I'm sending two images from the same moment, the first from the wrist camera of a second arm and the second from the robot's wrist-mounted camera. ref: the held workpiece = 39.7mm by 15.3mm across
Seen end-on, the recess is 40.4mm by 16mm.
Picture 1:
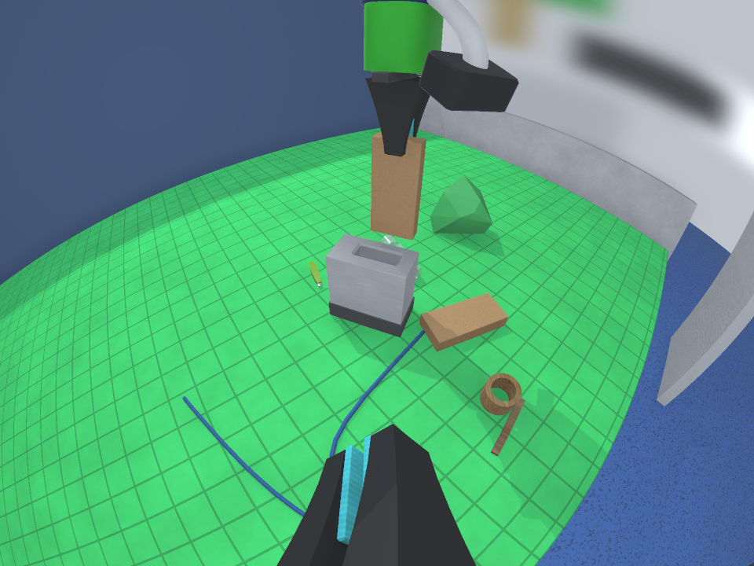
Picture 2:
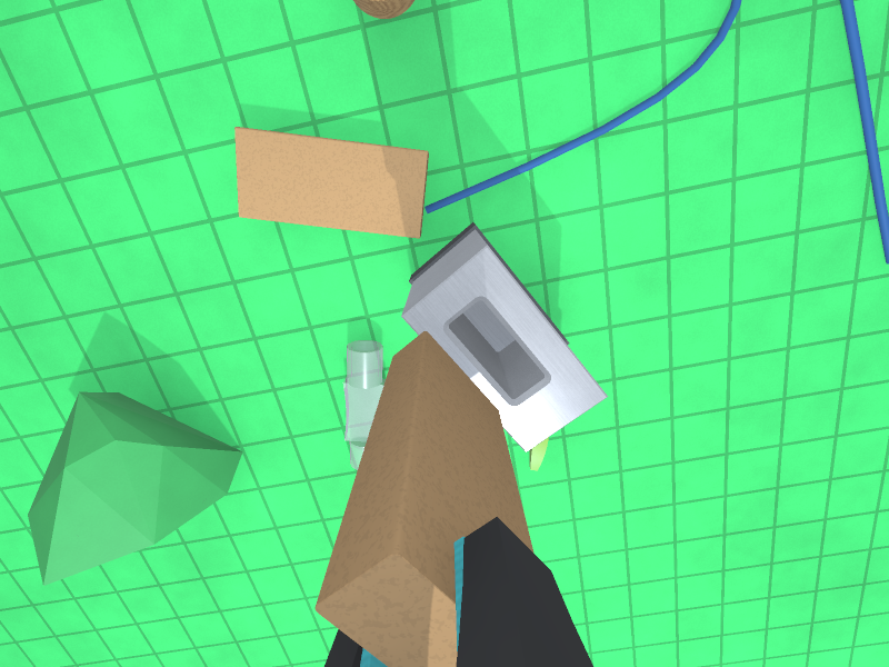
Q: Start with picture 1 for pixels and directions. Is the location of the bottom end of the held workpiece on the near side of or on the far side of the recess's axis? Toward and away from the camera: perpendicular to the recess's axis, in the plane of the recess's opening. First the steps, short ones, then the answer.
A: Picture 1: tip at (393, 231), recess at (377, 253)
Picture 2: tip at (447, 385), recess at (498, 353)
Let g be the gap along the axis, d the offset away from picture 1's camera, and s the offset to the right in picture 1
s ≈ 13.8 mm
In picture 1 it looks 20.9 mm out along the axis: 0.8 g + 0.61 d - 0.02 s = 20.9
In picture 2 it looks -19.8 mm across the axis (right is positive): -0.76 d - 0.64 s = -19.8
Solving: g = 15.5 mm, d = 14.4 mm
So: Far side
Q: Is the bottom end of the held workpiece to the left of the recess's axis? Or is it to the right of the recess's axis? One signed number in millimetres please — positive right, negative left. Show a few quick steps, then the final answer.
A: Tip at (393, 231), recess at (377, 253)
Gap along the axis ≈ 15.8 mm
Pushed straight in, it lands at (392, 245)
Its miss has a component of 15.0 px right
Scale that way ≈ 1.09 px/mm
Offset = 15.0 / 1.09 = 13.8 mm
So: 13.8
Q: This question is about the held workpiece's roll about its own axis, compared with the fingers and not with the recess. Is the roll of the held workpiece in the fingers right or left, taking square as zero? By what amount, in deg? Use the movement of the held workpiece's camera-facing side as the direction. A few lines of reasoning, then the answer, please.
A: Across its tip, its midline runs from (373, 226) to (414, 236)
Square in the fingers, that would run from (373, 226) to (414, 236)
So it's rolled about 0°
So: 0°
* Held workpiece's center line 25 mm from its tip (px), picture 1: (395, 206)
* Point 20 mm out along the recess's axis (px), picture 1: (377, 235)
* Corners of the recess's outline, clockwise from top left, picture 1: (360, 243), (401, 254), (395, 264), (353, 253)
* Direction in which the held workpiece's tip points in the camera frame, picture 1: [-0.02, 0.73, 0.68]
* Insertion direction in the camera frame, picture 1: [-0.02, 0.73, 0.68]
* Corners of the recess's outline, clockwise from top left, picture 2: (447, 327), (481, 300), (547, 379), (513, 403)
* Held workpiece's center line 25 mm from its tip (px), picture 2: (447, 425)
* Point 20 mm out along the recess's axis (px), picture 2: (505, 376)
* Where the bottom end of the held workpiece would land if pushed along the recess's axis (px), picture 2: (446, 366)
